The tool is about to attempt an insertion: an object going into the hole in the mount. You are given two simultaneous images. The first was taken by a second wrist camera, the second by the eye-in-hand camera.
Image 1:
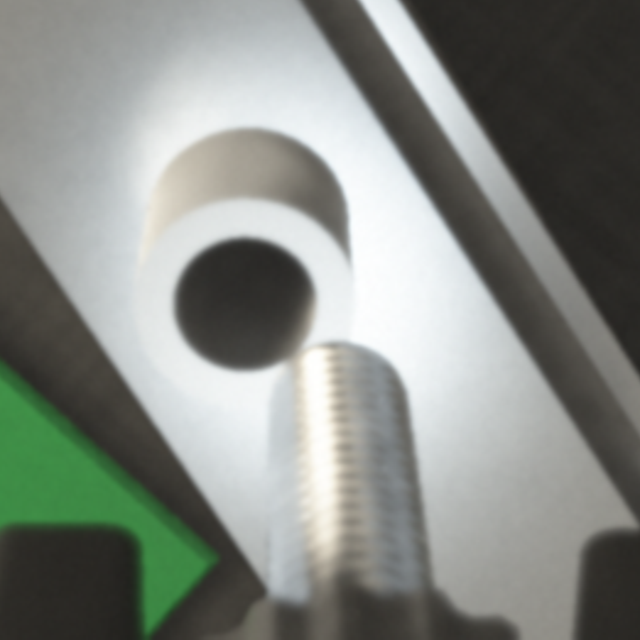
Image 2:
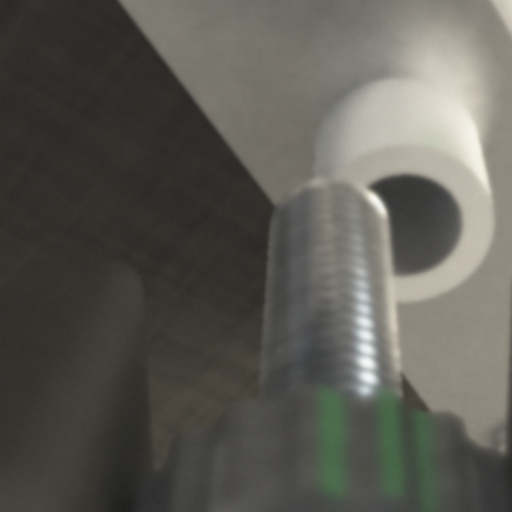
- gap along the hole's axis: 6.8 mm
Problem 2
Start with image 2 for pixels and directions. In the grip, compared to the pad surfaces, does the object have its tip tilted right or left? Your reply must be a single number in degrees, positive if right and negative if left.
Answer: 0
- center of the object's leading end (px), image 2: (330, 227)
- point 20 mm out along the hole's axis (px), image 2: (417, 356)
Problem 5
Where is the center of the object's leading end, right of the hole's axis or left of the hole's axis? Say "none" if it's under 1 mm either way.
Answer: left
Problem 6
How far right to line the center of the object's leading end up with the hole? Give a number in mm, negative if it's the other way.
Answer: +6.3
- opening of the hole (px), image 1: (245, 304)
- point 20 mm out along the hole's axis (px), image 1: (239, 453)
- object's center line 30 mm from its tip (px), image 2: (330, 458)
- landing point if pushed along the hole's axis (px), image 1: (335, 355)
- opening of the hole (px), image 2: (404, 226)
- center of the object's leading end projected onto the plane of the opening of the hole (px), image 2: (329, 188)
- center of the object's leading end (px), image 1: (338, 403)
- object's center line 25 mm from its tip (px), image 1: (353, 632)
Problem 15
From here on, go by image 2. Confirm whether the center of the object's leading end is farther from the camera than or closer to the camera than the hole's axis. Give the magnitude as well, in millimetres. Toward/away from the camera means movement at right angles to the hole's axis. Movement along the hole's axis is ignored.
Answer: closer, 4.2 mm
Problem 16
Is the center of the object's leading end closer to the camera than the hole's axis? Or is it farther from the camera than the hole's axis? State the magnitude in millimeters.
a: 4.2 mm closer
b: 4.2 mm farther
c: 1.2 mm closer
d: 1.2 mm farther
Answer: a
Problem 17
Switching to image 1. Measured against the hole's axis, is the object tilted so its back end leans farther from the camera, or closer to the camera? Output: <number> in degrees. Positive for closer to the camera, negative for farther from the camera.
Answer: 0
